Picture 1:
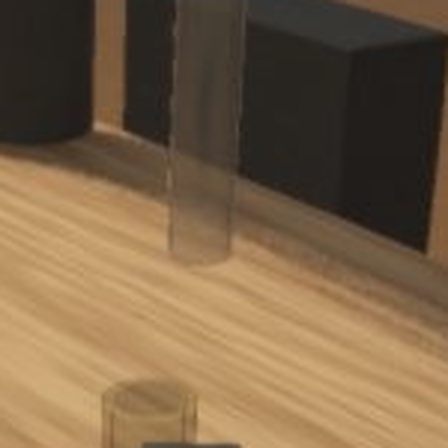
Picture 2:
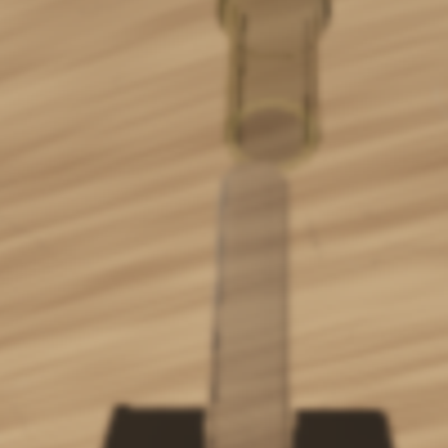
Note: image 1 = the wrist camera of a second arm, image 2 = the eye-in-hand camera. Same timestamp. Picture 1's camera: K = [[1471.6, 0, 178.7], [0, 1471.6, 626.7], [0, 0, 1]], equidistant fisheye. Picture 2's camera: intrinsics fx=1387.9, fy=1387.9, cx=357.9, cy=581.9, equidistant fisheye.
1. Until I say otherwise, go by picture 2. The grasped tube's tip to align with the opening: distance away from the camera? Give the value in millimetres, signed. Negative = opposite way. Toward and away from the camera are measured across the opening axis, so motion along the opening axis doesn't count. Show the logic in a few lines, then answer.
Picture 2: tip at [253, 187], opening at [272, 136]
Picture 1: tip at [198, 254], opening at [149, 399]
Let g be the gap along the axis, d the offset away from picture 2's camera, and s the offset to the right in picture 2
s ≈ -2.3 mm
In picture 2 it looks 6.7 mm out along the axis: 0.6 g + 0.8 d + 0.01 s = 6.7
In picture 1 it looks 20.6 mm out along the axis: 0.88 g - 0.15 d - 0.45 s = 20.6
Solving: g = 21.0 mm, d = -7.3 mm
Final answer: +7.3
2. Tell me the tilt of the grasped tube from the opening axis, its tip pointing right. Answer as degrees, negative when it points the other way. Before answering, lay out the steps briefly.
Tip at [253, 187]
30 mm back along its center line: [250, 352]
If it were straight, that would be at [249, 353]
The difference has a component of 0.2 px right
At about 8.75 px/mm, that's 0.2 / 8.75 = 0.0 mm
Its rear end leans asin(0.0 / 30) = 0° that way
Final answer: 0
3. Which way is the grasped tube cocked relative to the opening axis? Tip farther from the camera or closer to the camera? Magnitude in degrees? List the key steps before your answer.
If it were straight, the grasped tube would be seen about 39° from end-on
It's seen about 39° from end-on
Its rear end leans 39 - 39 = 0°
Final answer: 0 degrees
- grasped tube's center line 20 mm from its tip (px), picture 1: [205, 118]
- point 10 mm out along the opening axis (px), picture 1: [151, 336]
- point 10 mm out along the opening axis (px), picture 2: [271, 179]
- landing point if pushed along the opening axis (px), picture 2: [256, 94]
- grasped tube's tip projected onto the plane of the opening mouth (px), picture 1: [193, 386]
